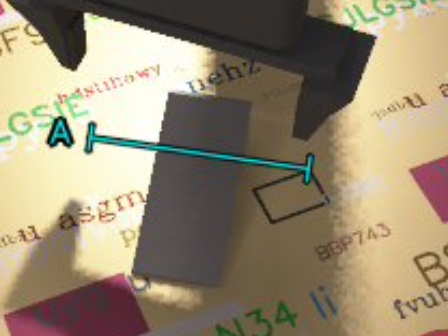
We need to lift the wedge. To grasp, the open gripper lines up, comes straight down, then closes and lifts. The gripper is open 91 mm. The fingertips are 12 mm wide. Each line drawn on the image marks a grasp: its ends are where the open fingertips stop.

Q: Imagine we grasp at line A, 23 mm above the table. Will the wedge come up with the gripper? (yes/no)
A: no
